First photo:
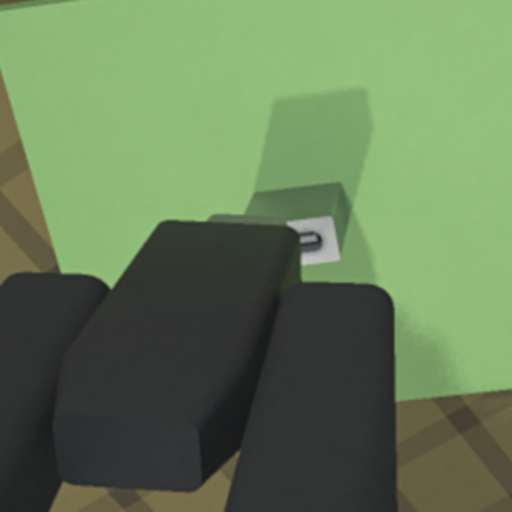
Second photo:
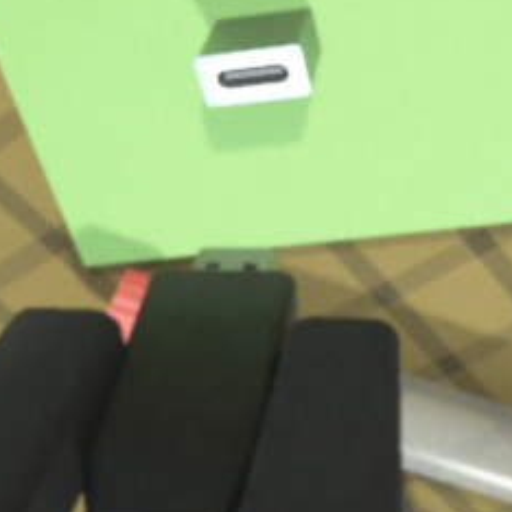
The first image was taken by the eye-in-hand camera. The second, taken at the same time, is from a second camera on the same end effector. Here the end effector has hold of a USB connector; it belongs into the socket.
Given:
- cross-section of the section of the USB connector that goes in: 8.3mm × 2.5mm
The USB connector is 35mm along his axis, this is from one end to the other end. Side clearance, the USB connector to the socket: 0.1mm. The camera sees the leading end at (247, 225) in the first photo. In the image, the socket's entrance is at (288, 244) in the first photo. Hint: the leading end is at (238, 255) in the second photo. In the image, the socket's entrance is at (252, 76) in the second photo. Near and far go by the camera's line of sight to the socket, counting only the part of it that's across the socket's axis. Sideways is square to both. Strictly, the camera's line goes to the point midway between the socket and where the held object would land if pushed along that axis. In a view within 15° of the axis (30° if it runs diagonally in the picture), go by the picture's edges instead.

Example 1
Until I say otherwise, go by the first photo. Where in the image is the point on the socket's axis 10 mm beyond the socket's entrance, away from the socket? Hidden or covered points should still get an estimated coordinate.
(274, 285)
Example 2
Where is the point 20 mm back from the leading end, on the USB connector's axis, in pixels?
(190, 333)
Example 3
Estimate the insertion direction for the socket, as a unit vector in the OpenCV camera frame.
[0.02, -0.33, 0.94]
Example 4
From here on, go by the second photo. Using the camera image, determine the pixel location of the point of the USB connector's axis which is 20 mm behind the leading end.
(200, 400)
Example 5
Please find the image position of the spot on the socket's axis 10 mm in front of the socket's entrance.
(234, 121)
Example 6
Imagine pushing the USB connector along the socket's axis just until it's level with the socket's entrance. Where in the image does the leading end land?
(268, 161)
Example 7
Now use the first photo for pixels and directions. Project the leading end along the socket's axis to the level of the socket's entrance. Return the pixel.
(277, 158)
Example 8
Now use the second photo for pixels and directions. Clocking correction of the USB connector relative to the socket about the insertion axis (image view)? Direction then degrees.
CCW 10 deg
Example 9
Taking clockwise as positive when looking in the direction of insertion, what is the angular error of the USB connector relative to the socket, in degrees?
10°
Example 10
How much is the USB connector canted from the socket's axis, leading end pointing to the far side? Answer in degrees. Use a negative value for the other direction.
1
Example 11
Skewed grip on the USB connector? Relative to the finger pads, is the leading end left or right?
left
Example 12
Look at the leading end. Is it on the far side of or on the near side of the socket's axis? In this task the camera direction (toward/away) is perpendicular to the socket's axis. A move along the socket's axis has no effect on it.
far side
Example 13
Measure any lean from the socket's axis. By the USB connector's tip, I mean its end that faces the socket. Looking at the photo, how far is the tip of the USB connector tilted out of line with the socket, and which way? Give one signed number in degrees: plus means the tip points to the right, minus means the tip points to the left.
-2°
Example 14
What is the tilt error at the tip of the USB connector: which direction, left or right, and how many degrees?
Left, 2°
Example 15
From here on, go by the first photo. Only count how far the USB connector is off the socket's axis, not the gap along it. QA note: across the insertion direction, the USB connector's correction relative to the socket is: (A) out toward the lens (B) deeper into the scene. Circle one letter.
B
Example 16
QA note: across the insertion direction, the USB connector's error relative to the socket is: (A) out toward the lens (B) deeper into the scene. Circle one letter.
A
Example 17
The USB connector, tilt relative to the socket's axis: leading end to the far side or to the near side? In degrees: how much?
1 degree to the near side
